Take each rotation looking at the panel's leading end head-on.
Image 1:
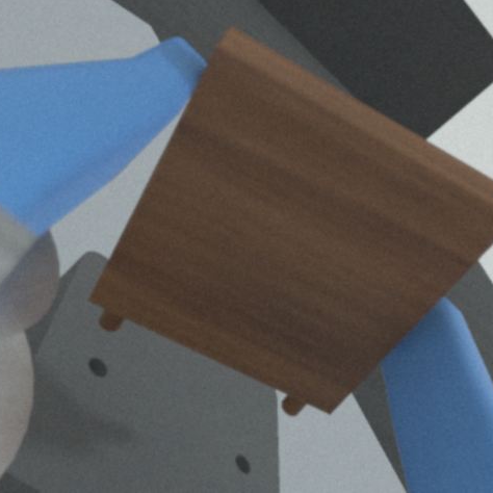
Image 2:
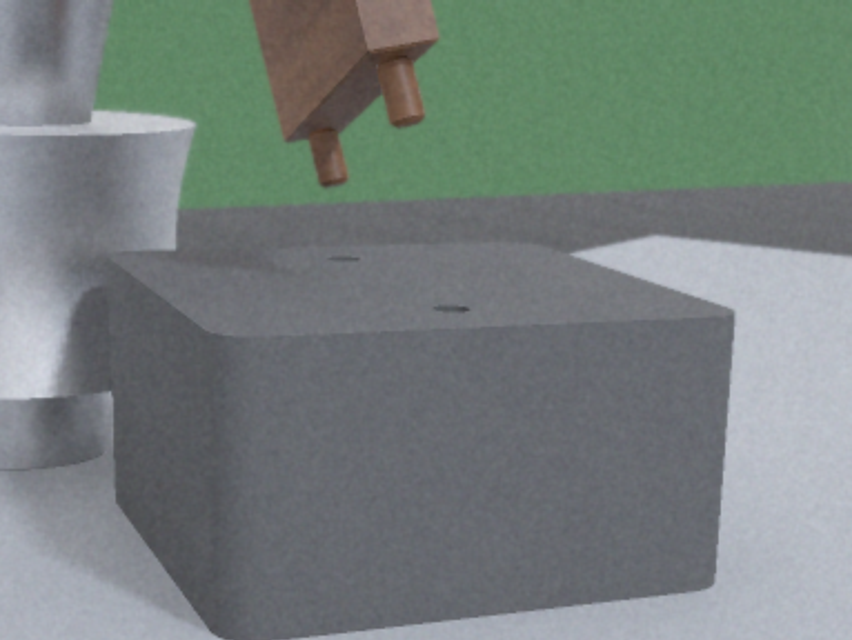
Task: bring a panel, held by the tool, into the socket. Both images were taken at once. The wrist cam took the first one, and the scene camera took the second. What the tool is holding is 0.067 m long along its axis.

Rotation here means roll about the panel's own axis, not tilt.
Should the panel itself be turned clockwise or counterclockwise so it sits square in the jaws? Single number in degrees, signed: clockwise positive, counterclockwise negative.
-2
